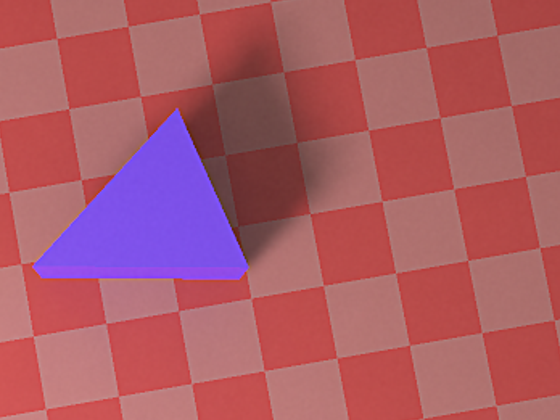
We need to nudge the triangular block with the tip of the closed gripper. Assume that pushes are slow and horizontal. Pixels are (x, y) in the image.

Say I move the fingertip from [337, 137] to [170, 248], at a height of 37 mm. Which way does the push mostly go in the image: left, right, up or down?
left

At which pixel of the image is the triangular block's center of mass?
[152, 222]

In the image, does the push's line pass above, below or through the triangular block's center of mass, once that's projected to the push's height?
Below it

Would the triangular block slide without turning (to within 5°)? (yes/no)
no
